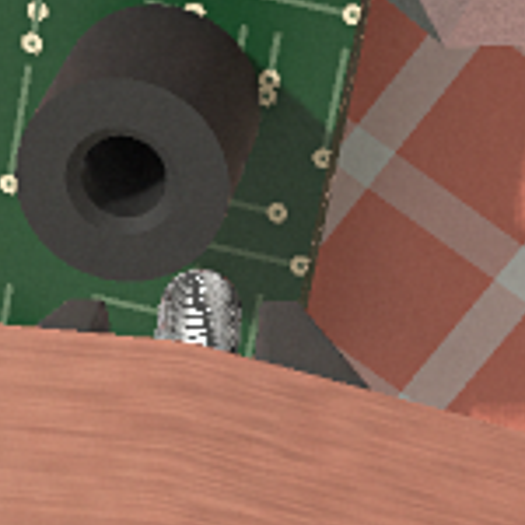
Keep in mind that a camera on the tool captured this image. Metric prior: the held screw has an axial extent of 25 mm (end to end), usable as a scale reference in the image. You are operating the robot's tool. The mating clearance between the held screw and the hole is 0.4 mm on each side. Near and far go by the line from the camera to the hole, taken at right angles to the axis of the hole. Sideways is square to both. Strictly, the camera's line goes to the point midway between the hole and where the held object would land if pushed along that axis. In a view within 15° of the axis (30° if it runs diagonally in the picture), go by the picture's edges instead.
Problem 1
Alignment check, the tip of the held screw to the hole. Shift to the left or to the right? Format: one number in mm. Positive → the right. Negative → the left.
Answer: -7.7
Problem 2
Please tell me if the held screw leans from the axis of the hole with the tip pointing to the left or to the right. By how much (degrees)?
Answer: 5.6 degrees left
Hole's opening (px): (121, 181)
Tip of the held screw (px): (201, 305)
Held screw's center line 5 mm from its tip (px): (197, 339)
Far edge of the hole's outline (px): (105, 218)
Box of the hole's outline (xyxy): [78, 140, 164, 222]
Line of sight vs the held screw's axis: 23.4 degrees
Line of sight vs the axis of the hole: 23.2 degrees
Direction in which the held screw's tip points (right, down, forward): [0.01, -0.44, 0.90]
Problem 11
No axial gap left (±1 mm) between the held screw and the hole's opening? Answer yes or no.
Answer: No
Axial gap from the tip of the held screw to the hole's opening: 18.9 mm
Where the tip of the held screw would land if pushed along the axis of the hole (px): (244, 193)
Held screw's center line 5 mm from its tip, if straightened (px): (188, 338)
